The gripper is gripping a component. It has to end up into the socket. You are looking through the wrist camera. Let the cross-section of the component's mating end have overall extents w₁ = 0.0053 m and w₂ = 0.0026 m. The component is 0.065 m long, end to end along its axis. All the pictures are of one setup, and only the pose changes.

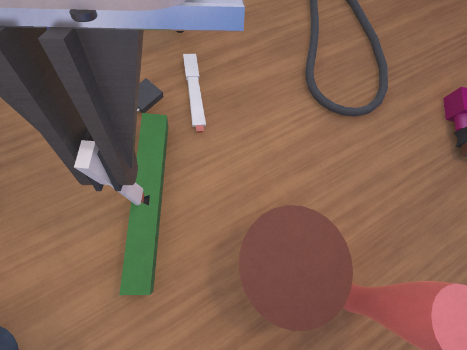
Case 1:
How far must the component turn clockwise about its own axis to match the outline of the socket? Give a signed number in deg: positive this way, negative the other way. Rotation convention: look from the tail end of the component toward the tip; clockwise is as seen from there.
-4
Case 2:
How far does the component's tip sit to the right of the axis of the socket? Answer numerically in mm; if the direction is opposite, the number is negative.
-1.5
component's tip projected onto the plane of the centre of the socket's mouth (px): (143, 200)
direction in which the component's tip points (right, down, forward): [-0.04, 0.31, 0.95]

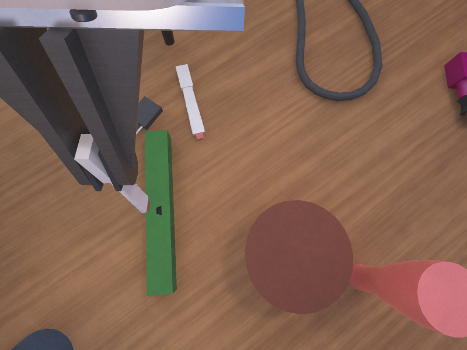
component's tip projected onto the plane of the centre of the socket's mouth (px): (158, 212)
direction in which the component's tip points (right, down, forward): [0.04, 0.42, 0.91]

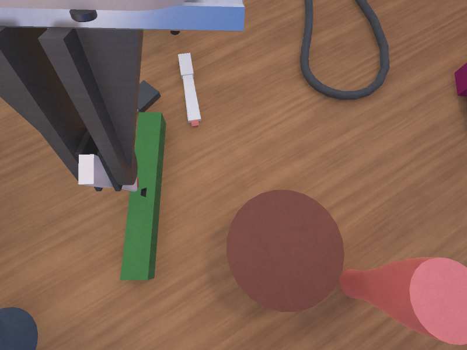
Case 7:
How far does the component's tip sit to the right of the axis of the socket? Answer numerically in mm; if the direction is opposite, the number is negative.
+0.9
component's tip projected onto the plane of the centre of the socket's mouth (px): (145, 191)
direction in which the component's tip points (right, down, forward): [-0.10, 0.10, 0.99]

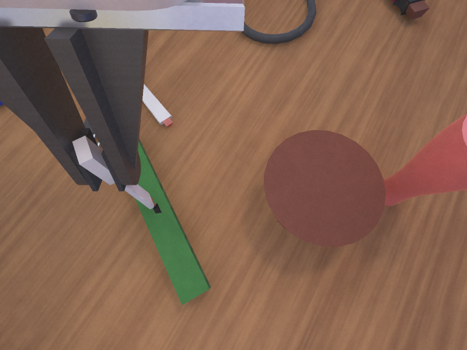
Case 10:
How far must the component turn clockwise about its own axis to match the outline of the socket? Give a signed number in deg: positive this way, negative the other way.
-1
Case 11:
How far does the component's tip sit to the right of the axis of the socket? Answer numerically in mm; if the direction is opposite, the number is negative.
-2.2
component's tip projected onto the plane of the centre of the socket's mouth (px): (153, 204)
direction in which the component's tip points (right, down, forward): [0.08, 0.37, 0.93]

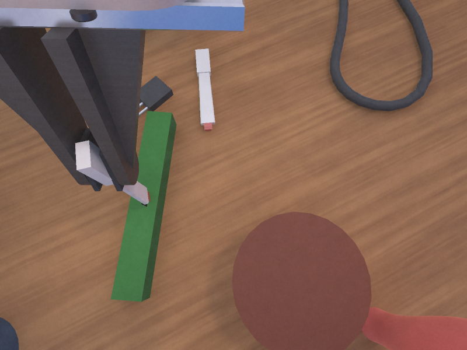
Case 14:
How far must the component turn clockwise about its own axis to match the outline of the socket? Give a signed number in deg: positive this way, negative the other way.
+17
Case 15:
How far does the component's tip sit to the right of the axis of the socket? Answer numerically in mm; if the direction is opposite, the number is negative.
+1.7
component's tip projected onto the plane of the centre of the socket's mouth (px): (148, 197)
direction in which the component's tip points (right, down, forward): [0.03, 0.30, 0.95]

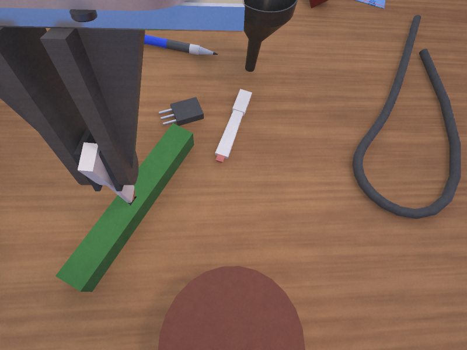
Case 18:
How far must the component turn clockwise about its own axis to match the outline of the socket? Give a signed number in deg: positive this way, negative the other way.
+25
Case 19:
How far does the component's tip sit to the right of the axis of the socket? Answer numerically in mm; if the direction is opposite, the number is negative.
+2.0
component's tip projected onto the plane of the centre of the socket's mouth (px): (134, 199)
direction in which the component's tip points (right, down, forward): [-0.13, 0.27, 0.95]

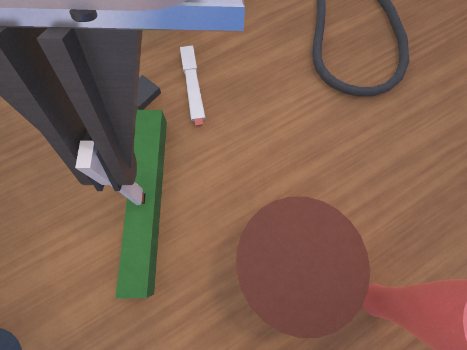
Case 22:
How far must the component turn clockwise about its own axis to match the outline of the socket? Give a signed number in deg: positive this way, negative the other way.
0
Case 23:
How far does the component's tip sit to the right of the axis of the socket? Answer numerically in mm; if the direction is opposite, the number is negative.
0.0
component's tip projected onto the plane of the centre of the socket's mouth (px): (142, 198)
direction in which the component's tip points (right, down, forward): [-0.04, 0.31, 0.95]
